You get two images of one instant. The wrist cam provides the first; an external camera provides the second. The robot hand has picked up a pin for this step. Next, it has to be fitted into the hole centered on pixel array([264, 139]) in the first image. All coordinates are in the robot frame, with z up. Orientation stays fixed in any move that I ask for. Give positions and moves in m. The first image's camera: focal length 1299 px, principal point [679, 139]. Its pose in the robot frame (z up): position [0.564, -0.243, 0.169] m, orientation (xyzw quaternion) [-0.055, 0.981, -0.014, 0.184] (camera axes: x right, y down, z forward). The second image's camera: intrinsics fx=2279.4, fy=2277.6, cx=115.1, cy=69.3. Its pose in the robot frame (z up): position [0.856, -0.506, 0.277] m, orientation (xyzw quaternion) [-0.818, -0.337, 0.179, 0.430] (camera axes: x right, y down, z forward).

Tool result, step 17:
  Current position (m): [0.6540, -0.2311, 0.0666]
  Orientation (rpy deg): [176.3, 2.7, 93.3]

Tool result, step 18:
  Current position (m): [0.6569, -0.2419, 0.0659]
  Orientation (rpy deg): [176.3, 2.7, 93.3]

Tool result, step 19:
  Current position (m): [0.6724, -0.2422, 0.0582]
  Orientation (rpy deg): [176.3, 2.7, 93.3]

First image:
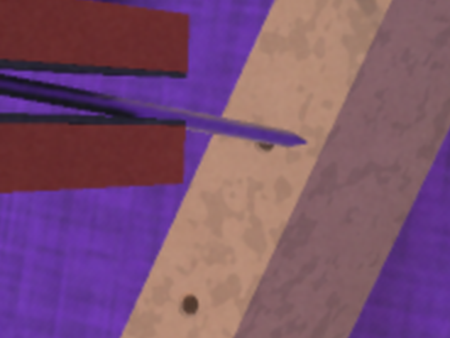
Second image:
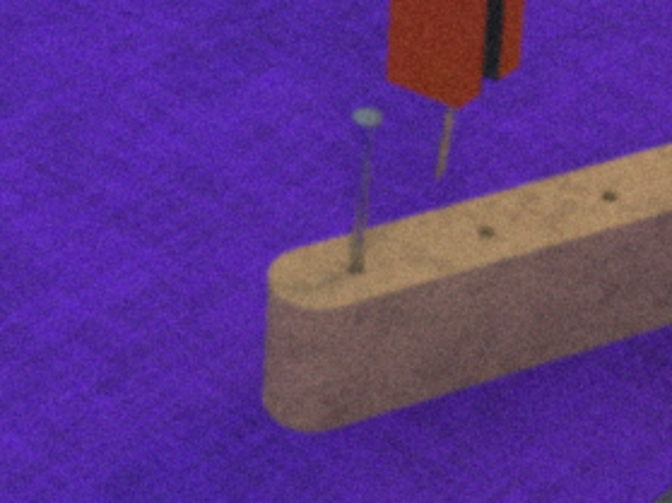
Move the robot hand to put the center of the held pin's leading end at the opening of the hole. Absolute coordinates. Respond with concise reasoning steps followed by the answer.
Now at [0.6724, -0.2422, 0.0582]
Move by [0.0110, 0.0005, -0.0054]
x: 0.6724 + 0.0110 = 0.6834
y: -0.2422 + 0.0005 = -0.2417
z: 0.0582 - 0.0054 = 0.0528
Answer: [0.6834, -0.2417, 0.0528]

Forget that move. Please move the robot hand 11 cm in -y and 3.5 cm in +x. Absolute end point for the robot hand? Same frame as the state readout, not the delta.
[0.7074, -0.3522, 0.0582]
